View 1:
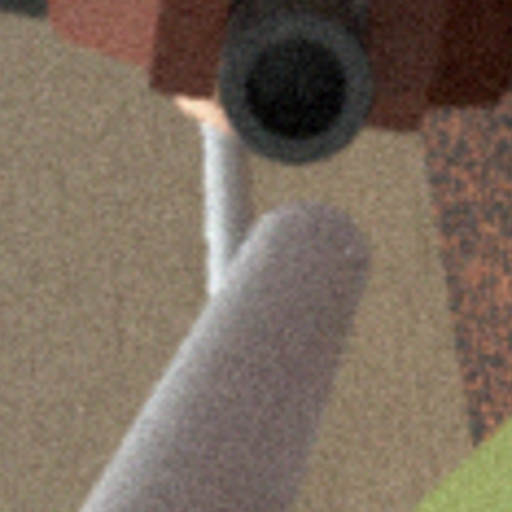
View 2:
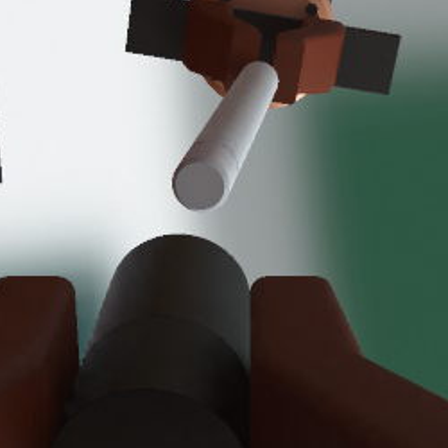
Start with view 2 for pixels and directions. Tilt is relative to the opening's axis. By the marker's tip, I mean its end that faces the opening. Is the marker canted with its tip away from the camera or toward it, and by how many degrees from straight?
Tip away from the camera, 3°
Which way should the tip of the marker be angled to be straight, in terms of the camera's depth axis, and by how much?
Toward the camera, 3°
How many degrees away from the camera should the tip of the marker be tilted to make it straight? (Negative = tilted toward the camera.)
-3°
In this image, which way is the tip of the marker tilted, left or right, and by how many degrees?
Left, 7 degrees
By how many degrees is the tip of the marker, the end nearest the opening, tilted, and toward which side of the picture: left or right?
7° to the left
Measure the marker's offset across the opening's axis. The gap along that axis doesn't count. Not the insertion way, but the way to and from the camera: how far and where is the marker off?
4.7 mm too far from the camera
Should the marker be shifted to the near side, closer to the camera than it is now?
Yes
